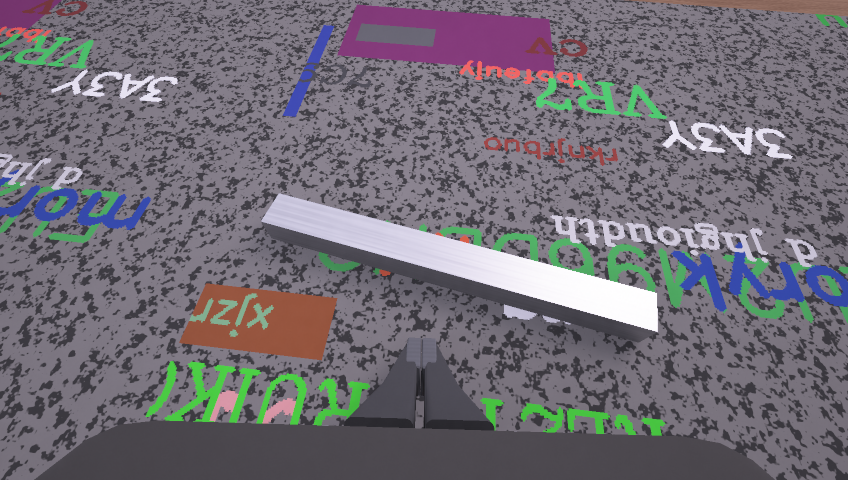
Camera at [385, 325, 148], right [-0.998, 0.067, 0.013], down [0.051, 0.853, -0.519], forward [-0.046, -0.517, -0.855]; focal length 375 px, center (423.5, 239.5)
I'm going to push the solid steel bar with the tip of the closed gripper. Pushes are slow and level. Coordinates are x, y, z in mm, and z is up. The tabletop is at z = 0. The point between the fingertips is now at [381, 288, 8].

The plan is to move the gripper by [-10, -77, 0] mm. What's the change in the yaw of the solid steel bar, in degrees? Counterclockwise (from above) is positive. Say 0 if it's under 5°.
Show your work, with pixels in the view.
The push goes from [421, 350] to [431, 187].
In the view, it goes mostly up.
The center of mass is at [448, 263].
The push's line passes left of the center of mass.
Pushing up, left of the center of mass, turns it clockwise.
Answer: -25

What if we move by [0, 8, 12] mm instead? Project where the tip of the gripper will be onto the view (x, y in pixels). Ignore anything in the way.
[423, 365]

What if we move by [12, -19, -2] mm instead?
[389, 307]
